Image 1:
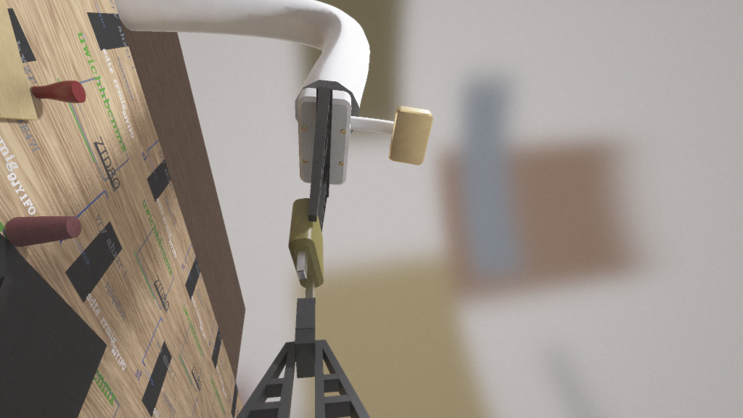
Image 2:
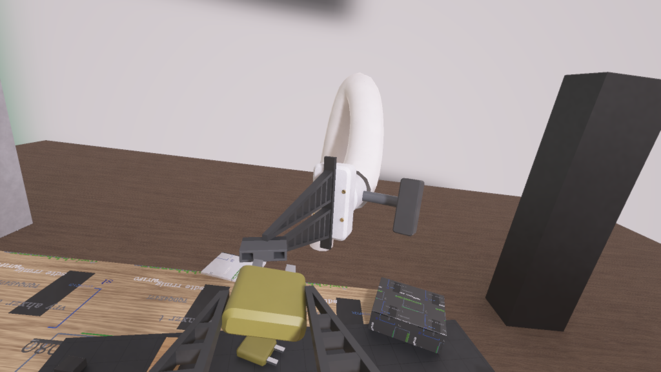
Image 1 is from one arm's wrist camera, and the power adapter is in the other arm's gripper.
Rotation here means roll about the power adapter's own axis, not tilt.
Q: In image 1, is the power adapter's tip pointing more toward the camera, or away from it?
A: toward
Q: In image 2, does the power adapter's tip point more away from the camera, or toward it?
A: away
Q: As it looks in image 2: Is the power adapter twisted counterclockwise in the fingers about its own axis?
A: no
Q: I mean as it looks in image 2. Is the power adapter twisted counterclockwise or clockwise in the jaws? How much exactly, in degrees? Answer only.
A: 11° clockwise
